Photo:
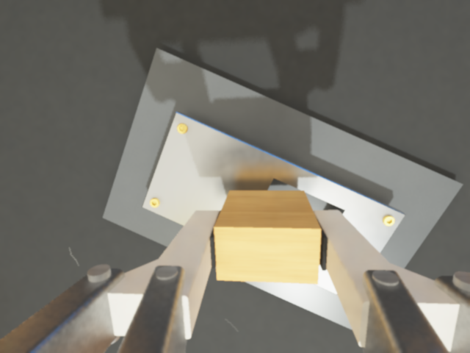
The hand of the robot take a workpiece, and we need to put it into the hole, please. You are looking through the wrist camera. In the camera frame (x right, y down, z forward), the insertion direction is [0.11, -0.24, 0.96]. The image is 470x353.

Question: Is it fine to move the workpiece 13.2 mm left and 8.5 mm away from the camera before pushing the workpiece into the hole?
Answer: No. That move goes the wrong way. Roll the workpiece 25 degrees clockwise, as seen from its rear end. Shift the workpiece 13.2 mm right and 8.5 mm away from the camera. Then slide it straight in.

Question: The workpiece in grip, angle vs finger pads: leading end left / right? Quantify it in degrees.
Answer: 2 degrees right
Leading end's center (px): x=266, y=210
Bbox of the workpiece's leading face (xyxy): [229, 190, 304, 231]
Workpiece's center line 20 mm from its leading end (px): x=266, y=231
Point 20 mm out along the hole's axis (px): x=304, y=234
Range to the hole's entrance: 13.1 cm
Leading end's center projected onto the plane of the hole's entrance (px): x=265, y=203
